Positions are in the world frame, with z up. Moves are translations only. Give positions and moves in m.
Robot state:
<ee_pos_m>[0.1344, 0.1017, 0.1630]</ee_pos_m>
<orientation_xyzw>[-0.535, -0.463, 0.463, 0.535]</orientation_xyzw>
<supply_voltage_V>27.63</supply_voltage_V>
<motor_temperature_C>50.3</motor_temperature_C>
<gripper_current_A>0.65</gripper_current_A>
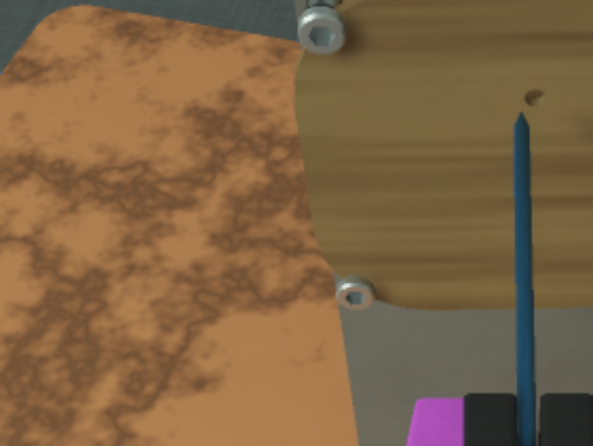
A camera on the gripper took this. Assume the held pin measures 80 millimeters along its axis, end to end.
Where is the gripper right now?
[0.1344, 0.1017, 0.1630]
